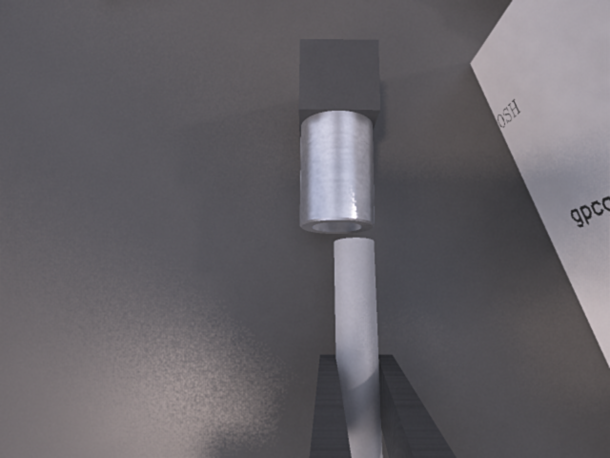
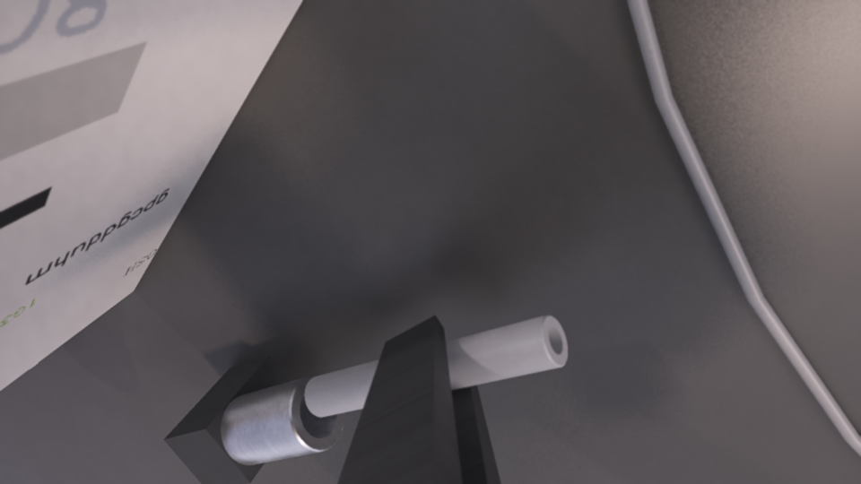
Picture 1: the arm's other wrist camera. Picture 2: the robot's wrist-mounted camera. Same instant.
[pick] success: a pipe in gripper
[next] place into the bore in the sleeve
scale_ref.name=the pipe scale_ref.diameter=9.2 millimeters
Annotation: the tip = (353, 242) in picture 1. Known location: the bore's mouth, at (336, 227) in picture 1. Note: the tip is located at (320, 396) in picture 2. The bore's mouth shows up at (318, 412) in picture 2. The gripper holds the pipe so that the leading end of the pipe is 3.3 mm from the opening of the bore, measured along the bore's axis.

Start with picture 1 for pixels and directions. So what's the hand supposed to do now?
Swing the pipe's tail end 2.3° farther from the camera, pivoting on its tip. Shift the pipe 3.9 mm left. Then slide it straight in.
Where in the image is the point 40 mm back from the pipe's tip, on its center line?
(359, 430)
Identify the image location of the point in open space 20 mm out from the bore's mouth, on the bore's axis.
(337, 315)
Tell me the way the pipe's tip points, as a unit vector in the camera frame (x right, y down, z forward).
[0.00, -0.97, 0.23]
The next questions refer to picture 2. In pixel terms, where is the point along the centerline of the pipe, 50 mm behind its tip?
(506, 352)
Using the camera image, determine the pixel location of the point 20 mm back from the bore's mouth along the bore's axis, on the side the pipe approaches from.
(384, 396)
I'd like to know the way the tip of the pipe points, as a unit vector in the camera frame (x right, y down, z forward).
[-0.78, 0.30, 0.55]
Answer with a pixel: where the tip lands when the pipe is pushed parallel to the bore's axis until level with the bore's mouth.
(310, 399)
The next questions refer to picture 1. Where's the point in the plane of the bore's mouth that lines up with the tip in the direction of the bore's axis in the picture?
(353, 227)
